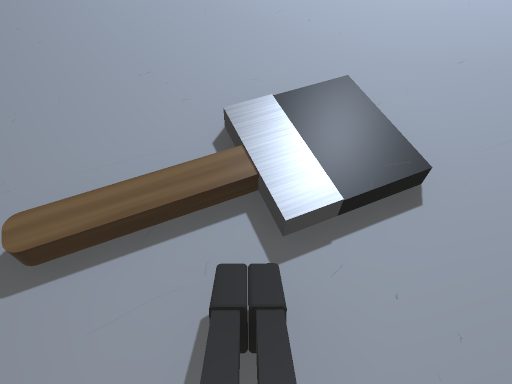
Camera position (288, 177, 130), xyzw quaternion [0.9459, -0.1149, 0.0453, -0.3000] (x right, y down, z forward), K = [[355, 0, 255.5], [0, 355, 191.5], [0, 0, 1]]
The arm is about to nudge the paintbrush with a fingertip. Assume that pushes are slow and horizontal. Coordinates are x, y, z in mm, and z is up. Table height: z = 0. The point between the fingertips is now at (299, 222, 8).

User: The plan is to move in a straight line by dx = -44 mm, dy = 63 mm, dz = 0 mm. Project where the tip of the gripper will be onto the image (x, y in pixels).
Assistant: (117, 172)

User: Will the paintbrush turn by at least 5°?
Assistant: Yes.
